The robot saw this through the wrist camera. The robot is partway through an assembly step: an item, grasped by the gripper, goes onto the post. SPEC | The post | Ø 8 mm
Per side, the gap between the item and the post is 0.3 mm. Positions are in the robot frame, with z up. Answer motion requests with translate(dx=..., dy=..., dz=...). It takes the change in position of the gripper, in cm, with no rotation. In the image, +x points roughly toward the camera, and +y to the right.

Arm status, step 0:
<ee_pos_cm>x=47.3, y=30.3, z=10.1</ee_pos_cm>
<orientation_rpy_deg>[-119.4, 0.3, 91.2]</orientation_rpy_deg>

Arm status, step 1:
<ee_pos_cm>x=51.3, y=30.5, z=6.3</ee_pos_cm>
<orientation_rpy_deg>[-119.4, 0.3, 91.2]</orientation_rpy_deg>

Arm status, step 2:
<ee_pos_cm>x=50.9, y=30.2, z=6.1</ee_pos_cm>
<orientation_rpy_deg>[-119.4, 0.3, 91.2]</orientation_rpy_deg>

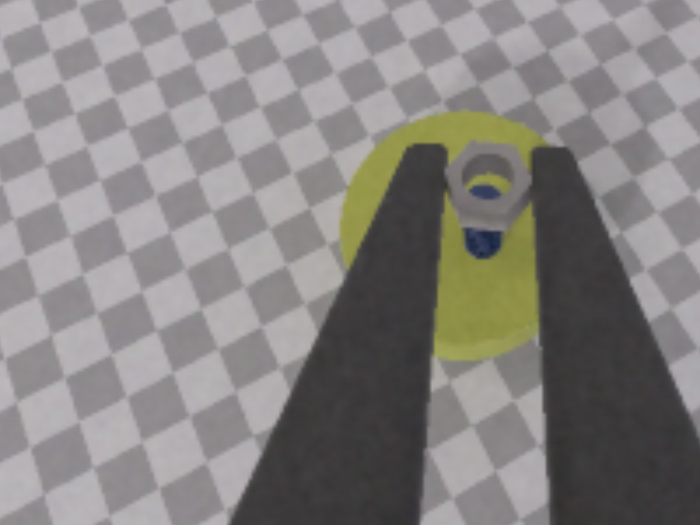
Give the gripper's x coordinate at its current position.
50.9 cm
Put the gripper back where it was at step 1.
translate(dx=0.4, dy=0.3, dz=0.2)
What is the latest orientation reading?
[-119.4, 0.3, 91.2]
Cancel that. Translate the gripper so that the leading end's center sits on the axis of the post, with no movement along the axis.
translate(dx=-0.3, dy=-0.1, dz=0.0)
